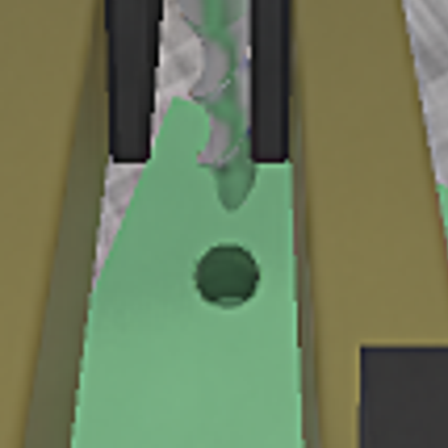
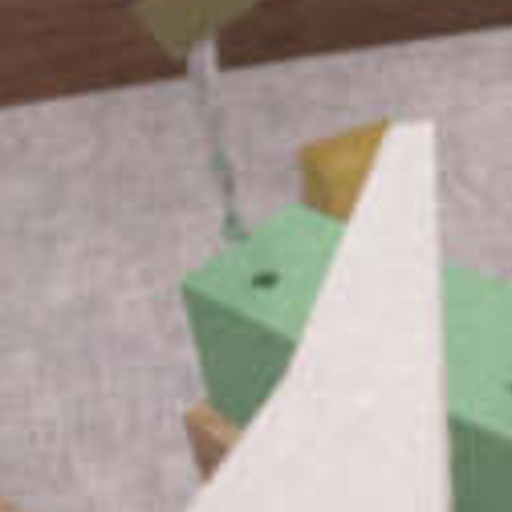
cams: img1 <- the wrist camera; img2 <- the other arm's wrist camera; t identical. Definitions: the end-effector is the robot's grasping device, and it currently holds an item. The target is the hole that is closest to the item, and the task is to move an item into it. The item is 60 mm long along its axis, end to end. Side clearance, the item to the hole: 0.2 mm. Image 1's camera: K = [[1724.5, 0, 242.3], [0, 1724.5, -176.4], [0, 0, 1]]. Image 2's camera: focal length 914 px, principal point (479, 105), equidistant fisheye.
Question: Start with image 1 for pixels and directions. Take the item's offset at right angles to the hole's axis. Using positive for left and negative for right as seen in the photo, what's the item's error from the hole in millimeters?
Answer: -0.7 mm
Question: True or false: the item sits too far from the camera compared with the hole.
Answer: True
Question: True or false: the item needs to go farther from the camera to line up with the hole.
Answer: False
